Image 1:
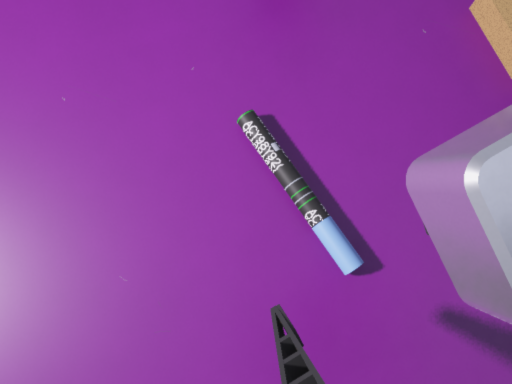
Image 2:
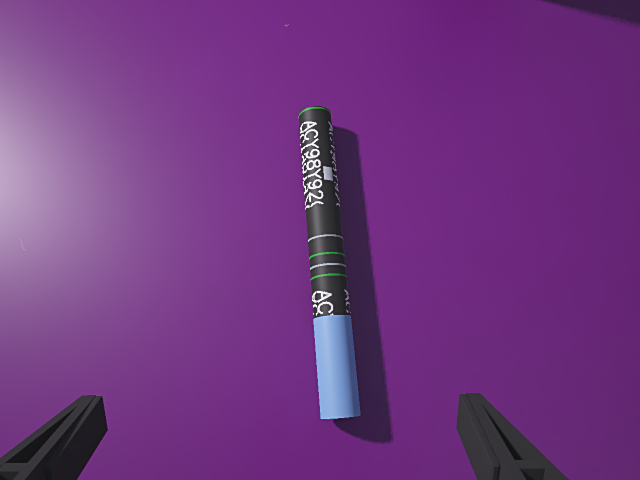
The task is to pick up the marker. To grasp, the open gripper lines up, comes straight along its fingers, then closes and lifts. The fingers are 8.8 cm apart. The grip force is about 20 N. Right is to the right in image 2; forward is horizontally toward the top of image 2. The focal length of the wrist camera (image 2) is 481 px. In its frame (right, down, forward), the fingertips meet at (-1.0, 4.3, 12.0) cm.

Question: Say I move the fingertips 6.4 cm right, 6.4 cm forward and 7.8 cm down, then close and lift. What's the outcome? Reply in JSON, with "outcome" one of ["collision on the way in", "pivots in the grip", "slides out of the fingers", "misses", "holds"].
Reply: {"outcome": "collision on the way in"}

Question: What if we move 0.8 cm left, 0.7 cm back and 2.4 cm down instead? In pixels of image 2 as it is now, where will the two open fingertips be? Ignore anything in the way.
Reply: (110, 434) and (409, 432)

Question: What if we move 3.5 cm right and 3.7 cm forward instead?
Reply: (250, 268) and (571, 266)
